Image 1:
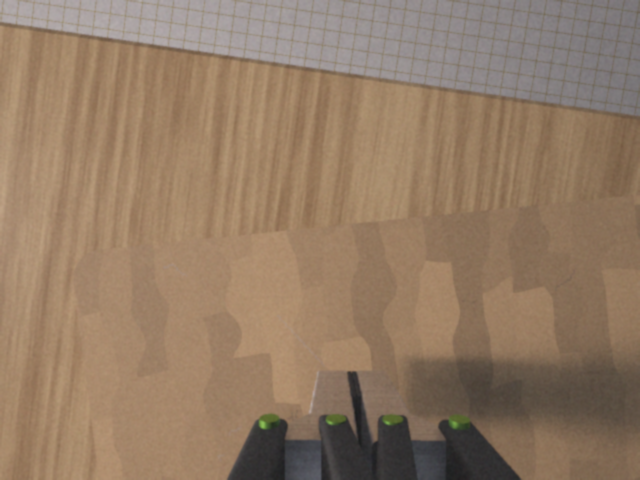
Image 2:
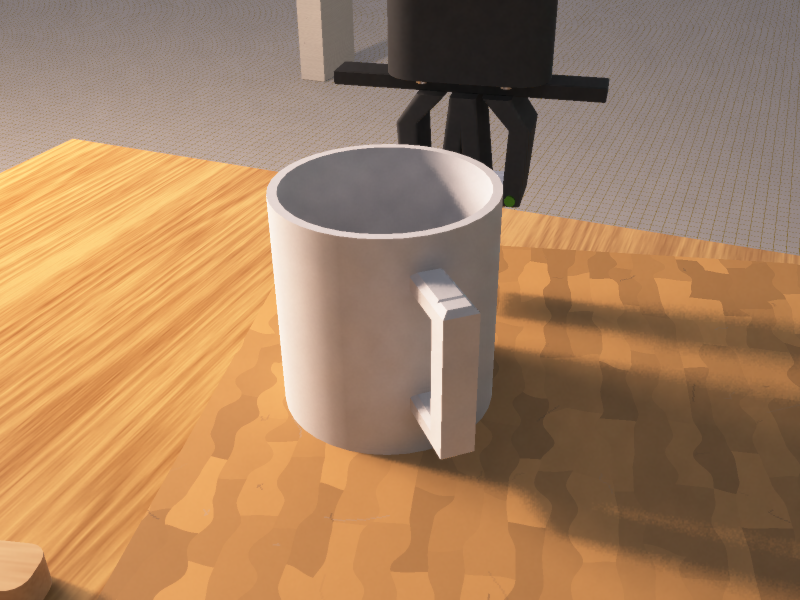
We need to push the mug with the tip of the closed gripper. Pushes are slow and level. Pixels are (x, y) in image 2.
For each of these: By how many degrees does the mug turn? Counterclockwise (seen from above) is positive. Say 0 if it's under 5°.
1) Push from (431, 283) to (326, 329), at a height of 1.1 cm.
31
